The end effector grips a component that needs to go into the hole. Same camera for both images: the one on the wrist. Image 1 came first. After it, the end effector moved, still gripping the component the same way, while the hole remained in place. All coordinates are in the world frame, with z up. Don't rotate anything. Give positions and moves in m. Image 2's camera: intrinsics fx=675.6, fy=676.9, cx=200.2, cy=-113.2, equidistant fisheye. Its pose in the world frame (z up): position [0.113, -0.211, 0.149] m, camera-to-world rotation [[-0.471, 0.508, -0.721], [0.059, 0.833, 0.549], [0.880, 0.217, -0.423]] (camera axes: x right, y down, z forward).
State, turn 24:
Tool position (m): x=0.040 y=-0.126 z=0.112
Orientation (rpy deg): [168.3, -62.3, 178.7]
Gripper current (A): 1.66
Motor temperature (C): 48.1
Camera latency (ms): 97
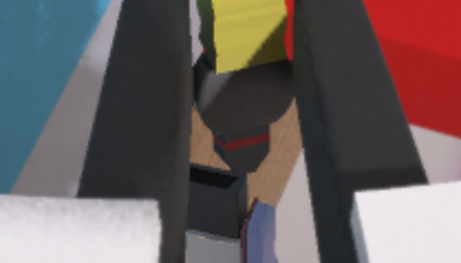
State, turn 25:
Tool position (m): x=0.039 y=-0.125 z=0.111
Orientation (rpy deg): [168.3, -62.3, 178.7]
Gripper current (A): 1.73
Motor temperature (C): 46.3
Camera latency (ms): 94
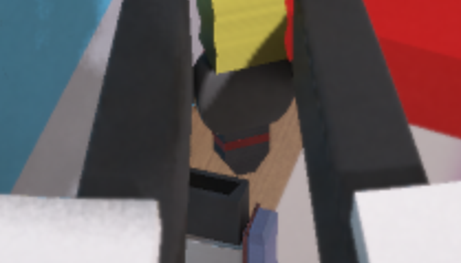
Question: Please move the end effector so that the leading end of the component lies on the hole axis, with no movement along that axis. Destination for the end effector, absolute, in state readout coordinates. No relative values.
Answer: x=0.038 y=-0.124 z=0.103
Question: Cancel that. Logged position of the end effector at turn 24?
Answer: x=0.040 y=-0.126 z=0.112
